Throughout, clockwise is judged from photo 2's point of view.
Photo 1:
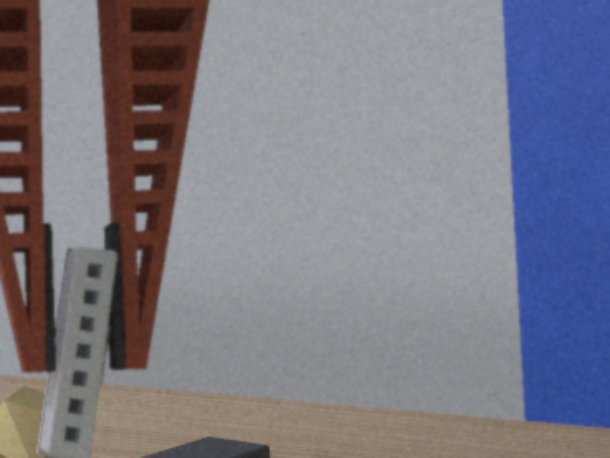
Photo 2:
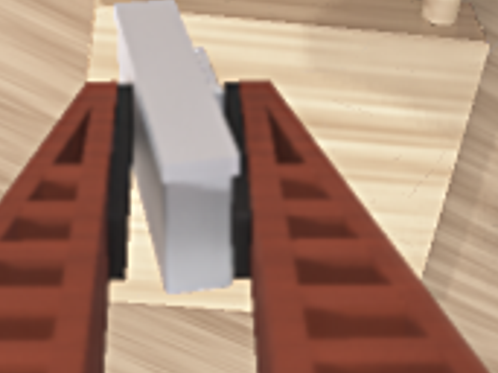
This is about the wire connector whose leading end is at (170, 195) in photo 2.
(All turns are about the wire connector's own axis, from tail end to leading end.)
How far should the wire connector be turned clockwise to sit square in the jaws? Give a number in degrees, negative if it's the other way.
10
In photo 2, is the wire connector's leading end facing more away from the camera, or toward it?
away
